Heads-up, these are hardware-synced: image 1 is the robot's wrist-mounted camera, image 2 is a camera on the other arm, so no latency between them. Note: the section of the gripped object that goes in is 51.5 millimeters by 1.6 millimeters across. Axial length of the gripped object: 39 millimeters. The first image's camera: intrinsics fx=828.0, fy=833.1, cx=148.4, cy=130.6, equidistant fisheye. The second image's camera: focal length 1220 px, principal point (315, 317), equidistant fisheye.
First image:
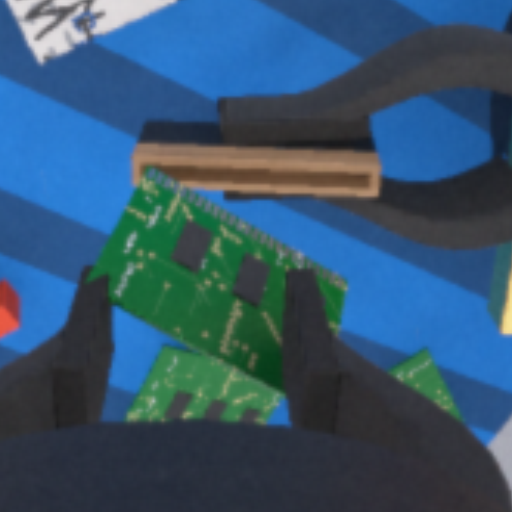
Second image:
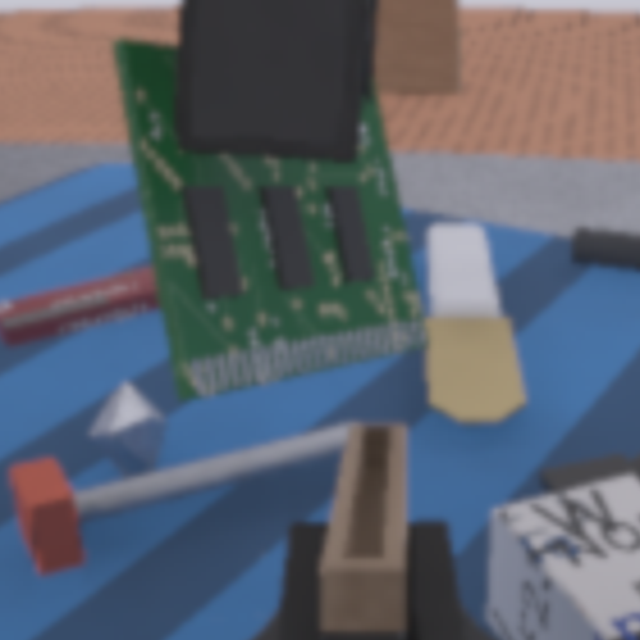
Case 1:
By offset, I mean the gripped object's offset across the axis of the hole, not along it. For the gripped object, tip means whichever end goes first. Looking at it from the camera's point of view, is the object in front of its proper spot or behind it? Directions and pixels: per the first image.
behind

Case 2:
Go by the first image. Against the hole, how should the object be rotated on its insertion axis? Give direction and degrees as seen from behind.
Anticlockwise 29°

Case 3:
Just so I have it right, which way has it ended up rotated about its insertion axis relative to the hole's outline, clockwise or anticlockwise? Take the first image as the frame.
Clockwise

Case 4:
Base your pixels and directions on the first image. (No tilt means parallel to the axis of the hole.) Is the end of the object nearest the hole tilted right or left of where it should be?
right

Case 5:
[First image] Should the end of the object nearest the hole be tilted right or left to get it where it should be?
left

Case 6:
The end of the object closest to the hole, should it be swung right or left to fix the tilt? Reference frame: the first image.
It should be swung left.

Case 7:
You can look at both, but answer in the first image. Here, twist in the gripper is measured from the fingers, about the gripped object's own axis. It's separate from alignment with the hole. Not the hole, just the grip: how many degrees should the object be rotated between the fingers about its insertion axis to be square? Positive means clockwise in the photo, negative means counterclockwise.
-27°

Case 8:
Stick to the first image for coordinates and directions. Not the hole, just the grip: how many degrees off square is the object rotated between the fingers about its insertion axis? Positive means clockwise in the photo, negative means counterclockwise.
27°

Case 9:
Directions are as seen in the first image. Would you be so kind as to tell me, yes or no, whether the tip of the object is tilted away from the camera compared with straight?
No

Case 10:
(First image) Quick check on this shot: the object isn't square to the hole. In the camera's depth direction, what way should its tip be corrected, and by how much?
Away from the camera, 11°
